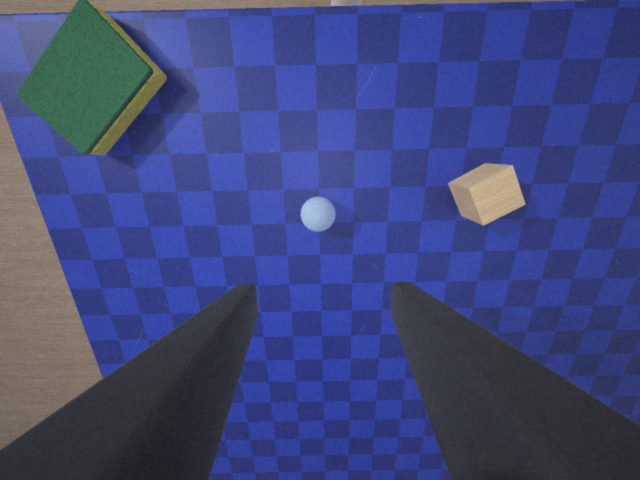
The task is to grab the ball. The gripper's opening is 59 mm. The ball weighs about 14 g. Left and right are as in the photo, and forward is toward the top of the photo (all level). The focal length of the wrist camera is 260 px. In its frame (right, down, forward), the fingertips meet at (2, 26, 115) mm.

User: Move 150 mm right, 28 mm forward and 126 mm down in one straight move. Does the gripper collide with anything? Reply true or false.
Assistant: false

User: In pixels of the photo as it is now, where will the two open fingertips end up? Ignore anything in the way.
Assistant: (460, 193) and (528, 192)

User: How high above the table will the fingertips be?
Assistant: 51 mm

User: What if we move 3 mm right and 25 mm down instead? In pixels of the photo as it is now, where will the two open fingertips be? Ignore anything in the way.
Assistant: (274, 274) and (384, 272)

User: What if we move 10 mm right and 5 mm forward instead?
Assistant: (280, 289) and (416, 287)
